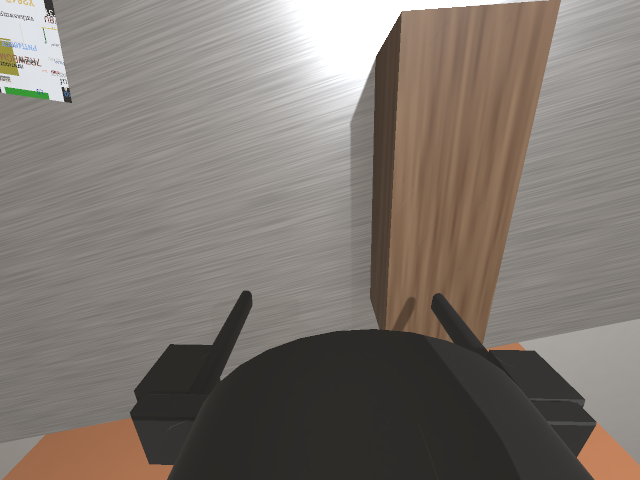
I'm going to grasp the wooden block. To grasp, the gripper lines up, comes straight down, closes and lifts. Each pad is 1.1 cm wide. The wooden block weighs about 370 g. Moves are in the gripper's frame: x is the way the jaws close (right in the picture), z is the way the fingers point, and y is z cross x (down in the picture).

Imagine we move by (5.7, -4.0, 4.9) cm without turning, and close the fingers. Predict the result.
It's held firmly, and lifts cleanly.

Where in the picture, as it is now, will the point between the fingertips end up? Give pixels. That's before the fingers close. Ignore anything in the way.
(427, 204)

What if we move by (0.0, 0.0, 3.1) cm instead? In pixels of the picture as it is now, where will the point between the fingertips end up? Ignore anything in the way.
(338, 271)

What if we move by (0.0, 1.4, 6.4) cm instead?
(335, 267)
